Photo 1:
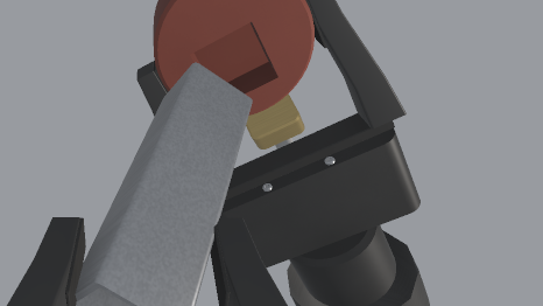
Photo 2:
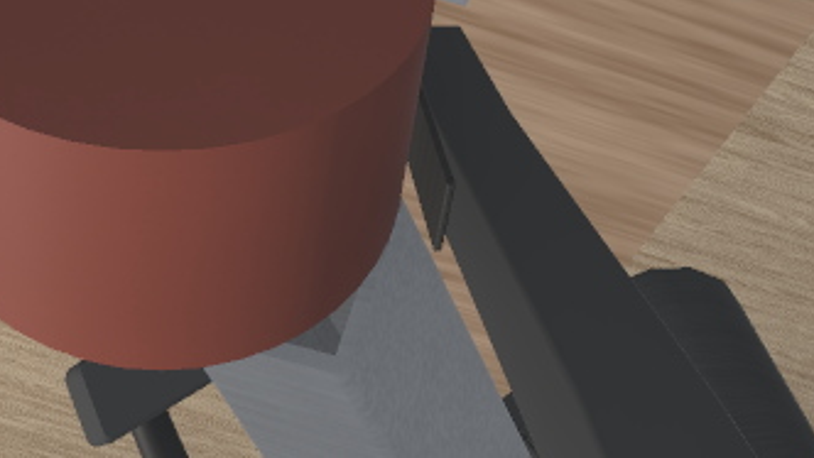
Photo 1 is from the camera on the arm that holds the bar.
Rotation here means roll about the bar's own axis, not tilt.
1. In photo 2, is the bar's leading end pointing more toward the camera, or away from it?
Toward

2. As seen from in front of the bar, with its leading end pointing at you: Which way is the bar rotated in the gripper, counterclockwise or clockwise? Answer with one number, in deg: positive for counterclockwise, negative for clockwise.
+27
